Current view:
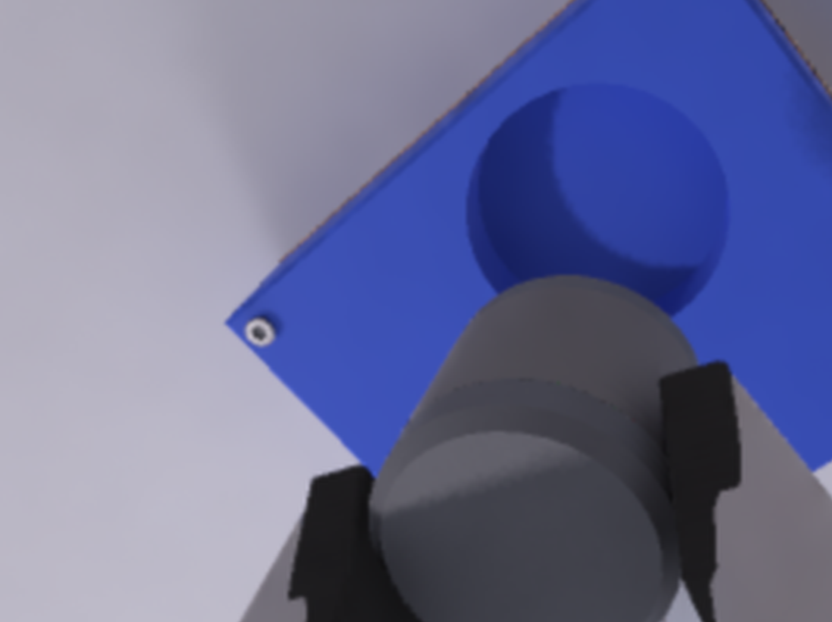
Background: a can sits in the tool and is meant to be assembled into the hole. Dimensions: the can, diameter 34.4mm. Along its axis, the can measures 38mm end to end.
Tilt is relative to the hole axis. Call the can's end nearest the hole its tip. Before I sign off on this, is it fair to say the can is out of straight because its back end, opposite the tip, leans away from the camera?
Yes

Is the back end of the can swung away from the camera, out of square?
Yes

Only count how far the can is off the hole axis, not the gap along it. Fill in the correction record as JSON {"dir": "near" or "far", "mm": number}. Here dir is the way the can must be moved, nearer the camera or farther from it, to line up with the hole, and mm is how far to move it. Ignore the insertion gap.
{"dir": "near", "mm": 10}

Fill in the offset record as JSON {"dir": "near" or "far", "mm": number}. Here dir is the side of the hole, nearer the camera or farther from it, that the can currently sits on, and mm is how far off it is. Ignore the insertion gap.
{"dir": "far", "mm": 10}

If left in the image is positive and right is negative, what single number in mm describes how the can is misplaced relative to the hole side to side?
-2 mm

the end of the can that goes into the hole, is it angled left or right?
right

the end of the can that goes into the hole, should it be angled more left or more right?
left

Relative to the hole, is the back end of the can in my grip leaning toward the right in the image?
No
